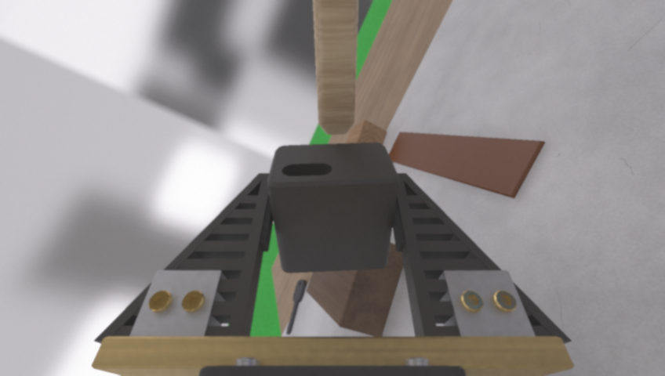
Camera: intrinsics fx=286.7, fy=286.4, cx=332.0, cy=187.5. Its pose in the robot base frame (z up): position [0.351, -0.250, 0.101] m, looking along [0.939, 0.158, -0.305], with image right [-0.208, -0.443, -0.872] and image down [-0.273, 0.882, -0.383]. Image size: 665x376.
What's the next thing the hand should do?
Roll the gripped fork handle 3 deg clockwise, as seen from its rear end. Move the gripped fork handle 10.2 mm left and 26.5 mm closer to the camera. Then guide it straight in.
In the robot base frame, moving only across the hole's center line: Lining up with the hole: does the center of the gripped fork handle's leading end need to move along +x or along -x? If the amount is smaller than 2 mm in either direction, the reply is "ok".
-x
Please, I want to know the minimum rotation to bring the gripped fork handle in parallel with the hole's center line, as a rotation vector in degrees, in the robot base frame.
[0, 0, 0]
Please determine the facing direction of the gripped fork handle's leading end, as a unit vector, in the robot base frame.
[0.29, 0.81, -0.50]
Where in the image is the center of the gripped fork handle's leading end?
[336, 132]
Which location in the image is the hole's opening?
[307, 169]
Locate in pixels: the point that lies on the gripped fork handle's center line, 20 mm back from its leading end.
[336, 76]
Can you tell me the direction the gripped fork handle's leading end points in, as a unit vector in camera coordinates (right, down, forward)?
[0.01, 0.83, 0.56]
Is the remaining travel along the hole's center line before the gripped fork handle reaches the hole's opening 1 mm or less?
Yes
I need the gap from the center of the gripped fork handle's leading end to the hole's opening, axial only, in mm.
0.1
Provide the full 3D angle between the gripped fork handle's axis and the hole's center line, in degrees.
0
